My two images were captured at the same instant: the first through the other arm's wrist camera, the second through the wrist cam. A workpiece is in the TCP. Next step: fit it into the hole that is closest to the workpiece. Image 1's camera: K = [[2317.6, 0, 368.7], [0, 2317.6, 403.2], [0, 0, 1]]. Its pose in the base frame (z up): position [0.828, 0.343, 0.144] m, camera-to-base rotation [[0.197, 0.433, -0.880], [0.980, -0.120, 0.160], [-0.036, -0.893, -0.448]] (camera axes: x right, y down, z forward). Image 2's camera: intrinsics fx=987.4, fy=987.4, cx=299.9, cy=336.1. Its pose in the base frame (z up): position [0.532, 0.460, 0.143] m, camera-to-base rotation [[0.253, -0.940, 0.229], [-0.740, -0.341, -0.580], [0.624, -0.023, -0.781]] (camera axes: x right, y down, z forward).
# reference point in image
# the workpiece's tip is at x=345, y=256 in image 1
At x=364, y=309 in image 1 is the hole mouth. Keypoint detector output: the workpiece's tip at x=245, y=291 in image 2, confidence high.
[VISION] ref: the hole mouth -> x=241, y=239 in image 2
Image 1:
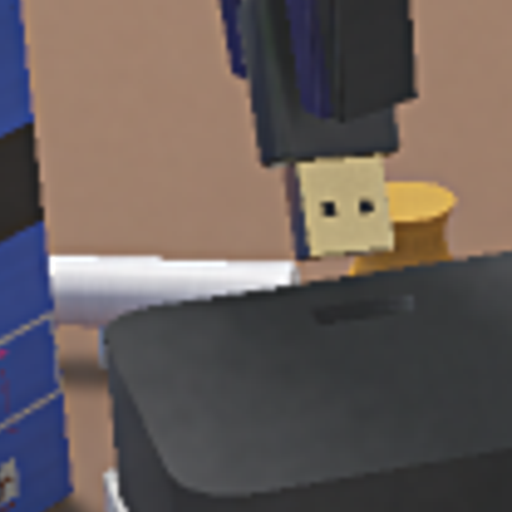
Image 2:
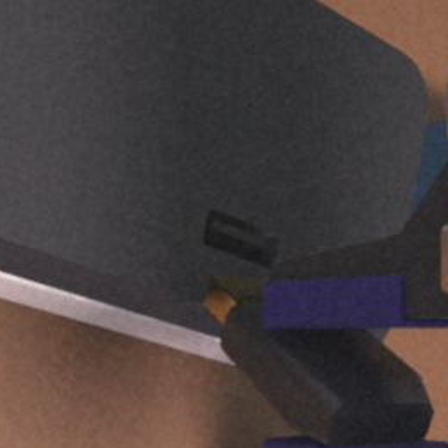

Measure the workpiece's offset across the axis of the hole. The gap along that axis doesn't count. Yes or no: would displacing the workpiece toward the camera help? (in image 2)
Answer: No
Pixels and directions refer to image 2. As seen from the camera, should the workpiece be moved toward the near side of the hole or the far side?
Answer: far
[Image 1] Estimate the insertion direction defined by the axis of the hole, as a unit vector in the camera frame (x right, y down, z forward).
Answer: [0.04, 0.89, 0.45]
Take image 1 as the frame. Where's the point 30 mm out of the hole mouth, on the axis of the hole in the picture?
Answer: x=354, y=73
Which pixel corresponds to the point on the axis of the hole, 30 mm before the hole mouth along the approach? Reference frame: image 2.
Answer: x=386, y=214
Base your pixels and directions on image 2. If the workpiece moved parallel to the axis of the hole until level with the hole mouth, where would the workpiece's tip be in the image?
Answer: x=230, y=293
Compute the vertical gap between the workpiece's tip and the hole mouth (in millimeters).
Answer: 3.9 mm
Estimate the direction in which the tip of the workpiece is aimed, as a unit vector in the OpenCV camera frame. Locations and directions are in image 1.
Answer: [0.15, 0.99, -0.02]
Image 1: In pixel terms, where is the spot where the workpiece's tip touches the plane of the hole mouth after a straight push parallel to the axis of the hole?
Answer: x=347, y=284
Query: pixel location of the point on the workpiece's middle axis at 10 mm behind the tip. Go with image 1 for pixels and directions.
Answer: x=333, y=176
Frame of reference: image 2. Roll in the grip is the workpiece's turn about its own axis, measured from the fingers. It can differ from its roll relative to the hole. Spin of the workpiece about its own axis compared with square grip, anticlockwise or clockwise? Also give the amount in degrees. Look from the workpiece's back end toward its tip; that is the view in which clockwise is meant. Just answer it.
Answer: Clockwise, 2°
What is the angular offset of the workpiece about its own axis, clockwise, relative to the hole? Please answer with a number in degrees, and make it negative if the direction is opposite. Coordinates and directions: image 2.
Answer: -14
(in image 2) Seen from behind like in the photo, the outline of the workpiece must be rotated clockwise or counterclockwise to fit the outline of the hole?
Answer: clockwise
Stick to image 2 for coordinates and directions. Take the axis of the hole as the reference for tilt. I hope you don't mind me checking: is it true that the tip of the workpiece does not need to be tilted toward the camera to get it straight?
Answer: No
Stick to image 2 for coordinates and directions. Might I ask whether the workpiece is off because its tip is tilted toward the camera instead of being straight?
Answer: No
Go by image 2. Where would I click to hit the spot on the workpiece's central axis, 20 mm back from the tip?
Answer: x=311, y=356
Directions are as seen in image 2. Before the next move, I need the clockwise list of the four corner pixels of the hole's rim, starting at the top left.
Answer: x=209, y=207, x=279, y=236, x=272, y=270, x=201, y=243
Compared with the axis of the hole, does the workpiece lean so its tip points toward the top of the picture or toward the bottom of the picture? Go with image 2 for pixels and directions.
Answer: Up
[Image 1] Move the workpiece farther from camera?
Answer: No
